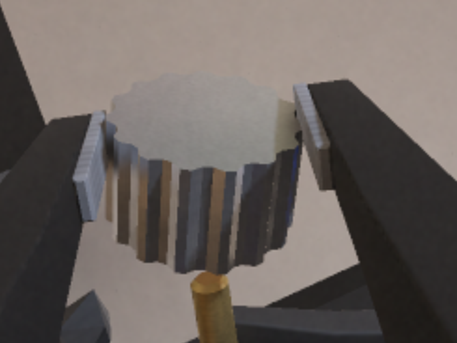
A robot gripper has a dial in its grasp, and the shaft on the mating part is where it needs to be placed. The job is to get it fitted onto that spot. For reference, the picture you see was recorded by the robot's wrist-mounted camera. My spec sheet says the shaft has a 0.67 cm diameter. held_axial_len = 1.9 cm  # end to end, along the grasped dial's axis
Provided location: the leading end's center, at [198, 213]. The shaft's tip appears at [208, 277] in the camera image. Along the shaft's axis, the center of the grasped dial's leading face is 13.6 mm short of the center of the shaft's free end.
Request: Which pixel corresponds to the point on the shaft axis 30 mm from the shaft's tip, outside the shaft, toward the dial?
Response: [183, 117]

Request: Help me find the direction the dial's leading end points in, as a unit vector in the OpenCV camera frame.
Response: [-0.06, 0.88, 0.47]

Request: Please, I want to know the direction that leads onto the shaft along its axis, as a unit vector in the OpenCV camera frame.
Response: [0.14, 0.94, 0.31]

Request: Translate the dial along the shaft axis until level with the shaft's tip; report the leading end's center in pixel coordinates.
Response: [209, 284]

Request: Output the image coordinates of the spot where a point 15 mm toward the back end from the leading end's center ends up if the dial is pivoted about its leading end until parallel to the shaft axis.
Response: [185, 130]

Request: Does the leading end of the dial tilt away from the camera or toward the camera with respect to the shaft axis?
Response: away

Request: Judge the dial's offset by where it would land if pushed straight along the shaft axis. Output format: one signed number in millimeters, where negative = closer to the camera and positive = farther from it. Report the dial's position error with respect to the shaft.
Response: -2

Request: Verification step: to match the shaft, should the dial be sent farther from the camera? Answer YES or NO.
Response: YES

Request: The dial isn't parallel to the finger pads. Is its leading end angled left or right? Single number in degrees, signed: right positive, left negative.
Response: -11

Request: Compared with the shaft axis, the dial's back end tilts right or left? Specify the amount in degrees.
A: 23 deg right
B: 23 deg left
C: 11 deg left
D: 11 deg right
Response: D

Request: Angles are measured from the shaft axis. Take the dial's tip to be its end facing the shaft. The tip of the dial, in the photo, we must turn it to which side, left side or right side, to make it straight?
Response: right
